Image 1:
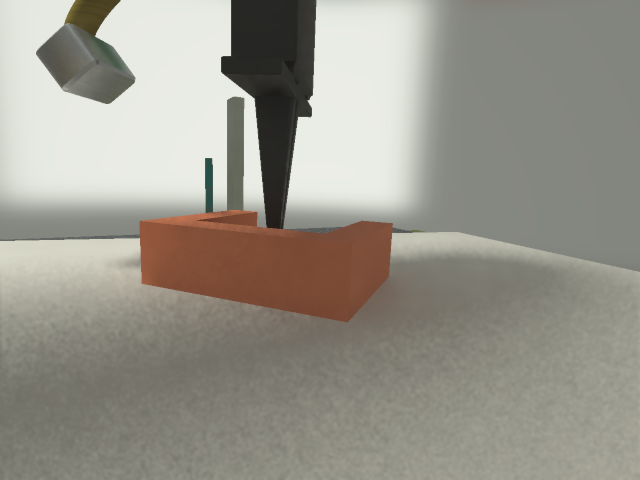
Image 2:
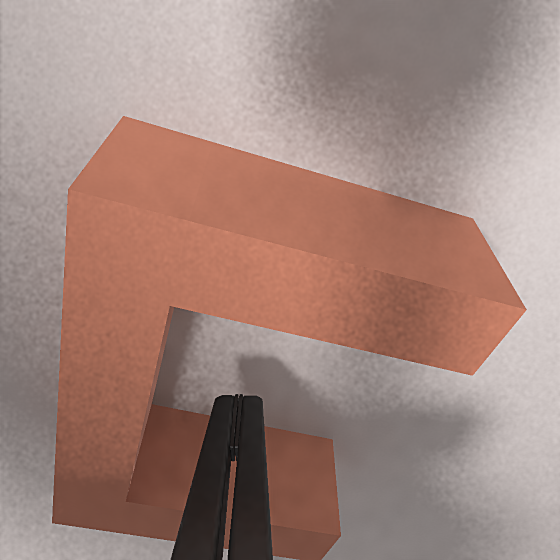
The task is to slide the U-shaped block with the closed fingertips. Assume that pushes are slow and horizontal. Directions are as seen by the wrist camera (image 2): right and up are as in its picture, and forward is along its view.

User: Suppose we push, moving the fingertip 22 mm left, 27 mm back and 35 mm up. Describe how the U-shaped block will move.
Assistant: It slides, and turns counterclockwise by about 10° (seen from above).

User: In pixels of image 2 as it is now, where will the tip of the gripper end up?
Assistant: (107, 245)
